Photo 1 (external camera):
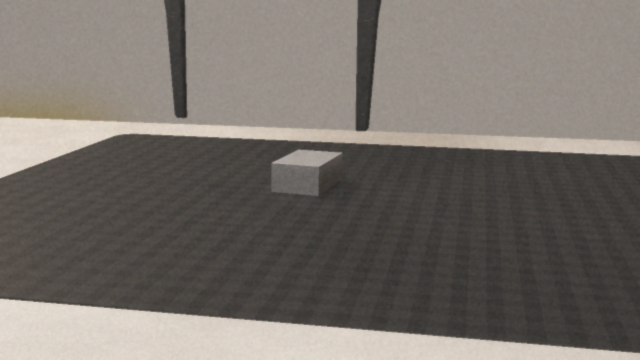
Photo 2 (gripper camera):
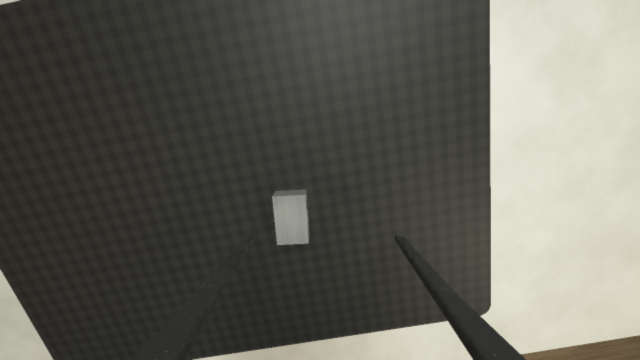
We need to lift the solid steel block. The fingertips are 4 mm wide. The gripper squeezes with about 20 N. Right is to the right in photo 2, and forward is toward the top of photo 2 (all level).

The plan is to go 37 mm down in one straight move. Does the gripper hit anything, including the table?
Yes
